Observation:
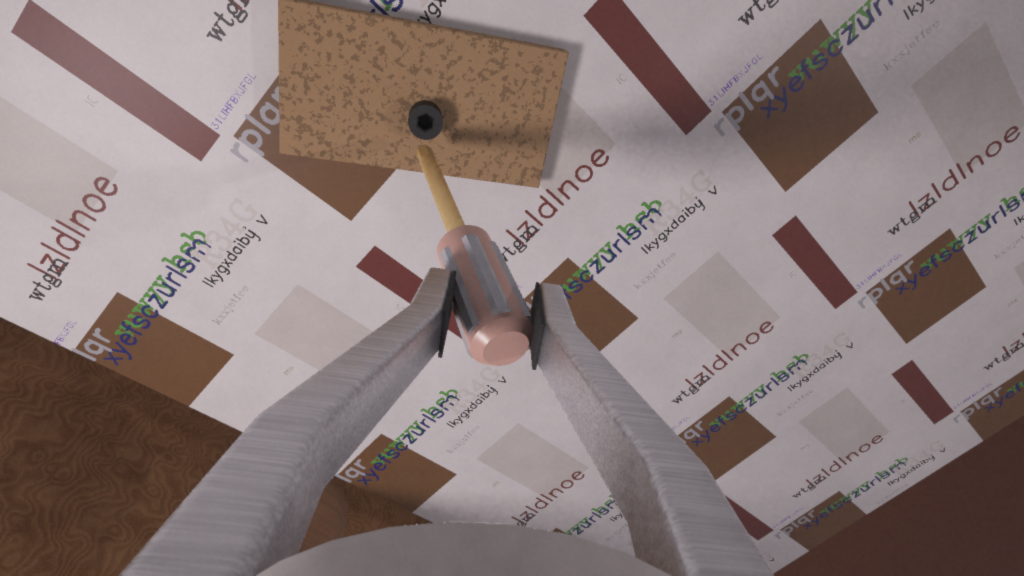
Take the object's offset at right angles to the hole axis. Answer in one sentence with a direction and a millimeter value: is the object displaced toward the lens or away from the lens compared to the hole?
It is displaced 10.7 mm away from the lens.

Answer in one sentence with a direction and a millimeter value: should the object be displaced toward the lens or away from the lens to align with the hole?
It should be displaced 10.7 mm toward the lens.

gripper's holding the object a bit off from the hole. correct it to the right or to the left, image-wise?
to the right

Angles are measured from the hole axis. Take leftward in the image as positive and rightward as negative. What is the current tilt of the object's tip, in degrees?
10°

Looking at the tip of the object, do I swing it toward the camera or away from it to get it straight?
Away

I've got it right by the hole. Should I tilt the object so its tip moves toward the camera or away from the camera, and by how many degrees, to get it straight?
Tip away from the camera, 10°
